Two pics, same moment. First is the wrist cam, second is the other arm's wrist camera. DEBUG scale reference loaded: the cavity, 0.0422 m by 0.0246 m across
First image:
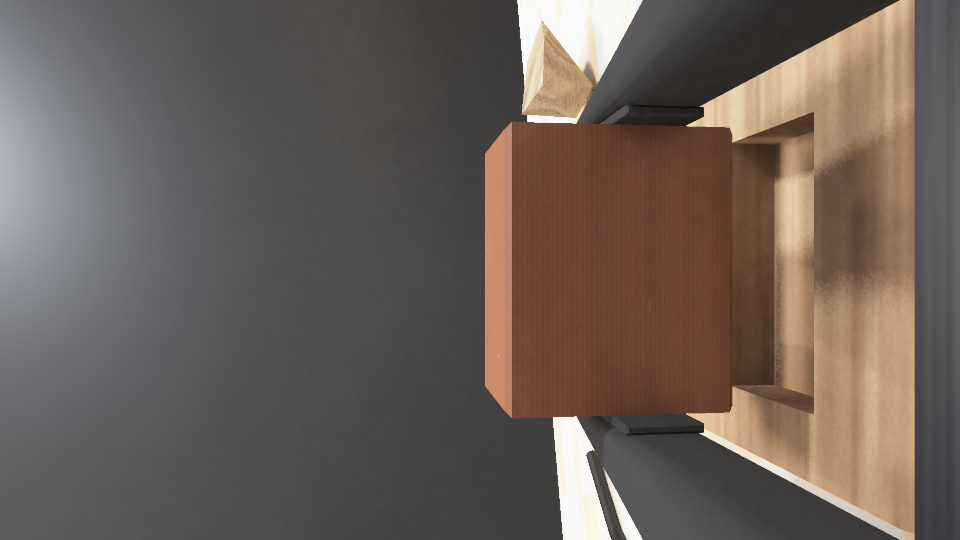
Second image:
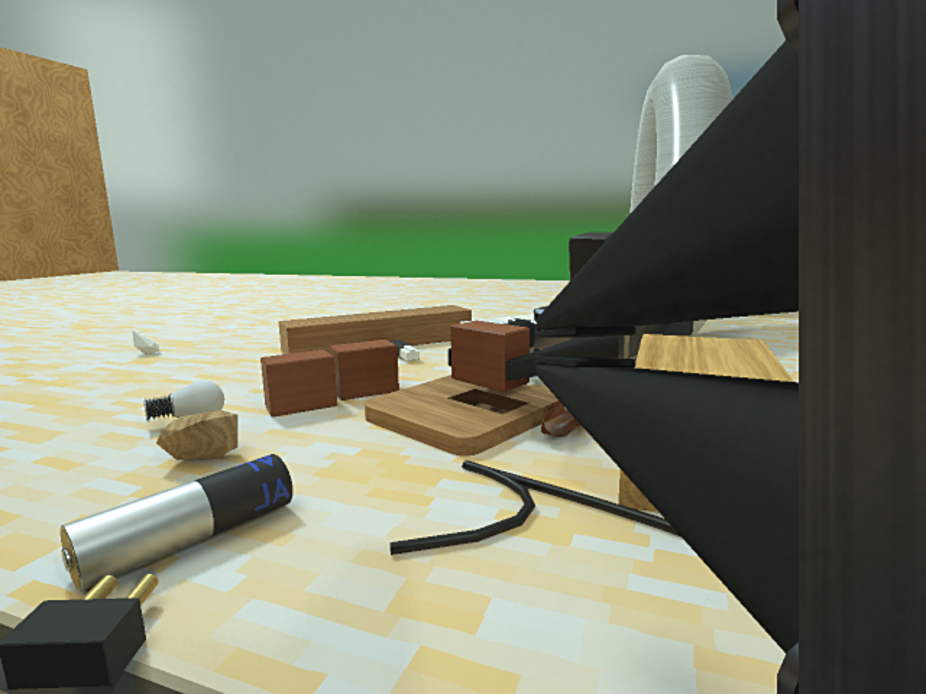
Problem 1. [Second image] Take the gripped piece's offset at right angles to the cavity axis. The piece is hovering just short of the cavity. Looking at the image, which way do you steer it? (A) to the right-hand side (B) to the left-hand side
B
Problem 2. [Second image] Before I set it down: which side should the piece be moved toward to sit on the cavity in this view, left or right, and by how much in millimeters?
Left, 1.3 millimeters
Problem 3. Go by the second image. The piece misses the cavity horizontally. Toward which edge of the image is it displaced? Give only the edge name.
right
